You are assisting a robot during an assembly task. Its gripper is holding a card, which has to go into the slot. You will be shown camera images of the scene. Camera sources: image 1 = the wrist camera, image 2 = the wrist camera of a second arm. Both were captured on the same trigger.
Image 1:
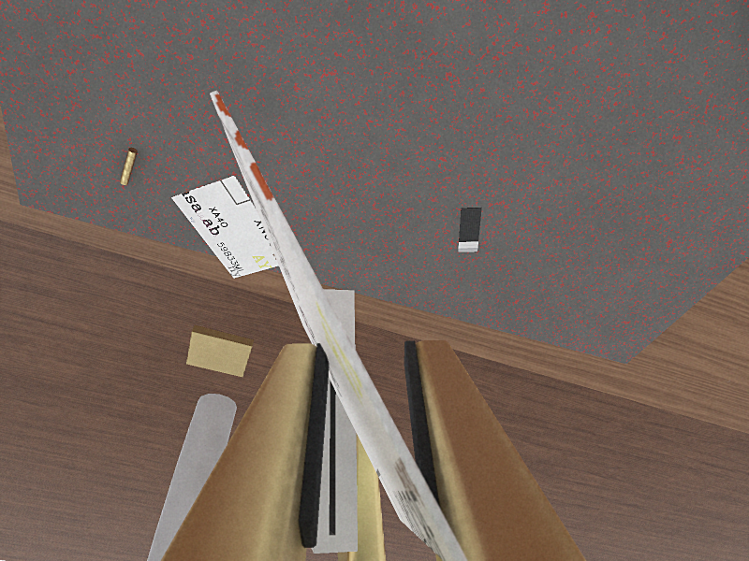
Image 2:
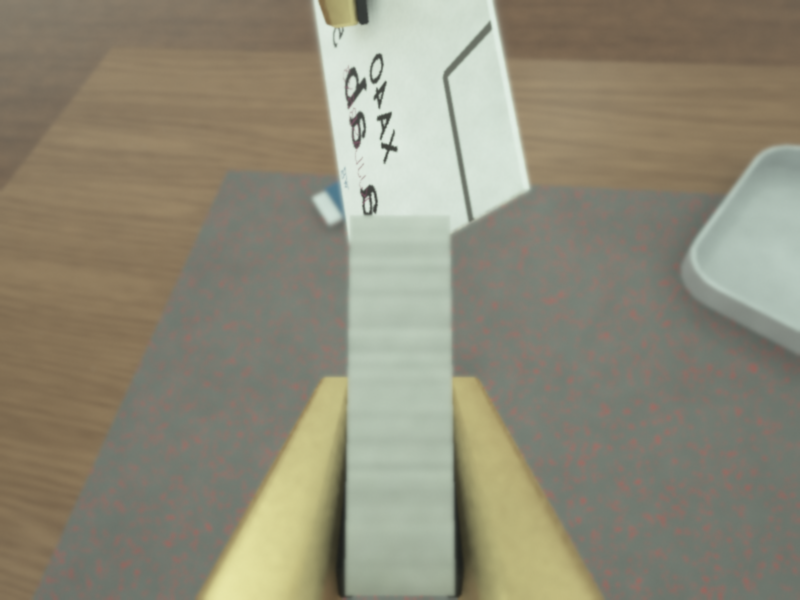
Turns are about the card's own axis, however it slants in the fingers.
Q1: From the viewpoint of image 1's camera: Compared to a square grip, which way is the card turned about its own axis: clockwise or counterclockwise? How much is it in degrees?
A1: Counterclockwise, 26°

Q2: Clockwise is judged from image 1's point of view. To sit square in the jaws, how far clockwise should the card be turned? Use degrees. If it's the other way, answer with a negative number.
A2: 26

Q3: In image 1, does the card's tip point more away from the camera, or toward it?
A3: Away
